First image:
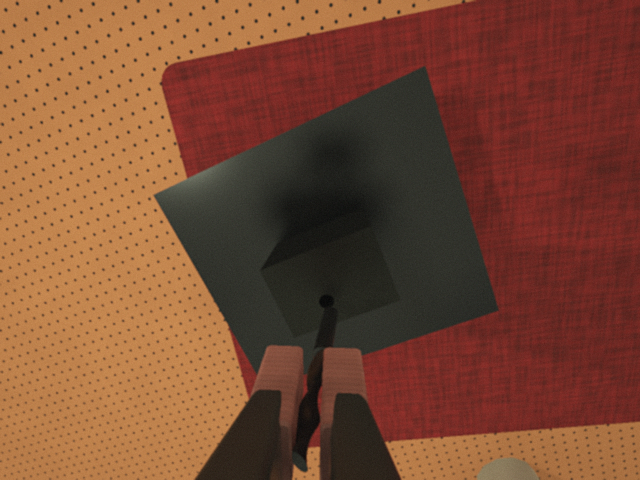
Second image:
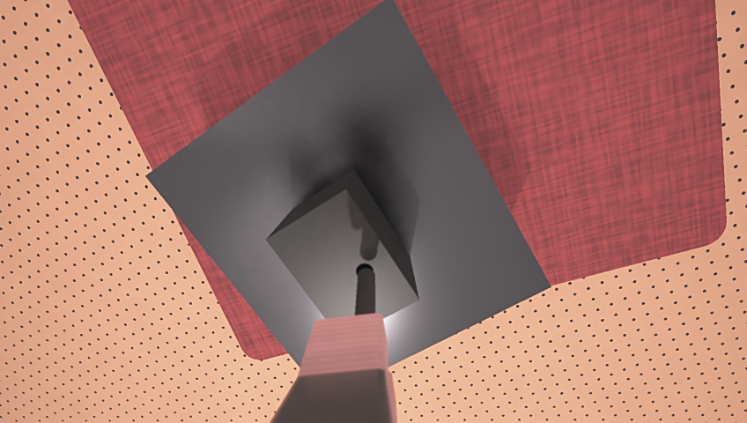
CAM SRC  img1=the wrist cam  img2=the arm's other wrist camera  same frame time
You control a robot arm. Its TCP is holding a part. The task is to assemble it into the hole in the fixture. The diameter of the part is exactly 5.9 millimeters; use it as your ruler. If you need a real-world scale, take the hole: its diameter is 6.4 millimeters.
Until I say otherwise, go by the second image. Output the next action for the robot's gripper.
Tilt the part's tail end 6 degrees nearer to the camera, pivoting on its leading end. Shift the part 0.1 cm to the left and 0.2 cm further from the camera. Then push it straight in.

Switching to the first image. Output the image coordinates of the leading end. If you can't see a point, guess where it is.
(330, 312)

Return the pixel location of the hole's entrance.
(326, 301)

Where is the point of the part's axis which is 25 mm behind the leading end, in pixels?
(322, 352)

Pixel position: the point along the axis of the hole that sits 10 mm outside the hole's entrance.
(326, 314)

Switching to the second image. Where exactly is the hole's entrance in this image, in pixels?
(364, 271)

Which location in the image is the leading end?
(366, 275)

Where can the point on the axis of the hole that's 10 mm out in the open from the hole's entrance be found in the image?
(363, 285)

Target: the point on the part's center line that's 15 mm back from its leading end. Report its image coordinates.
(365, 302)

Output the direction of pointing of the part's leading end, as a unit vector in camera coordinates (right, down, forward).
[0.03, -0.38, 0.92]

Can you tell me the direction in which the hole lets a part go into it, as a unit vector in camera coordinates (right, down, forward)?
[0.05, -0.28, 0.96]

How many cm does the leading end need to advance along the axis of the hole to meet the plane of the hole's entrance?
0.7 cm

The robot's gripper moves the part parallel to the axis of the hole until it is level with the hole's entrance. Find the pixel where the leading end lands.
(367, 266)

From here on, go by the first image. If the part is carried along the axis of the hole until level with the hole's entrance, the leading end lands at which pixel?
(331, 304)
